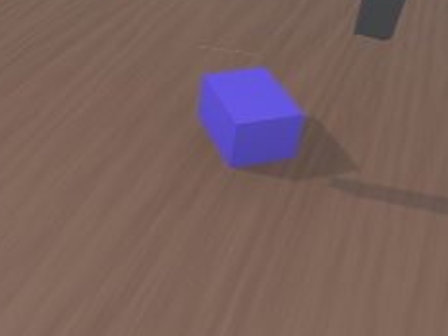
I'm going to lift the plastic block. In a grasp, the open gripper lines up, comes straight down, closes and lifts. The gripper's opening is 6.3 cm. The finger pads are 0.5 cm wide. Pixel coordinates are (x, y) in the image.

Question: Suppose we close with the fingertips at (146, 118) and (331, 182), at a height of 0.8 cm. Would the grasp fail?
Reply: Yes.
